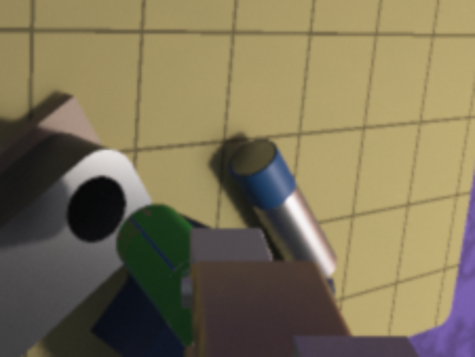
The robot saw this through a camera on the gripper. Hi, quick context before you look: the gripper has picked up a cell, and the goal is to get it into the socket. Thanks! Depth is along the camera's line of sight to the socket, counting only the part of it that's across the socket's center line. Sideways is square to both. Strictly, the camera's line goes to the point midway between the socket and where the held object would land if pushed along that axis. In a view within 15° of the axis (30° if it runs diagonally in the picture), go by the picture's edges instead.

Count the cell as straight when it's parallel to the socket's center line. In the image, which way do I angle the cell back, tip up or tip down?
Tip down

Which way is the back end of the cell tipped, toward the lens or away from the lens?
Toward the lens

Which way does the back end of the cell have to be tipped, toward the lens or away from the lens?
Away from the lens
